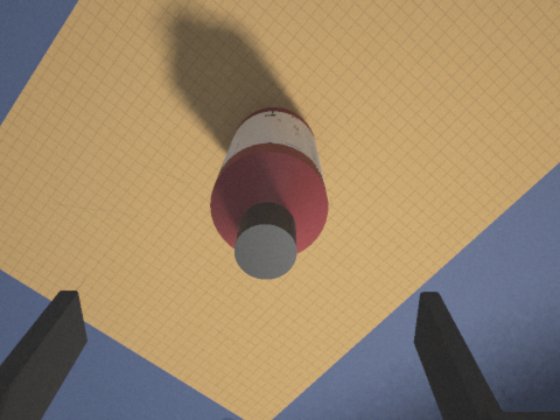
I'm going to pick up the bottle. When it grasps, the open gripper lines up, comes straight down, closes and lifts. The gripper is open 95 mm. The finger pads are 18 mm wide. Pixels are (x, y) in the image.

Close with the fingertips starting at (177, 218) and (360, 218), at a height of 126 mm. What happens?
It's held firmly, and lifts cleanly.
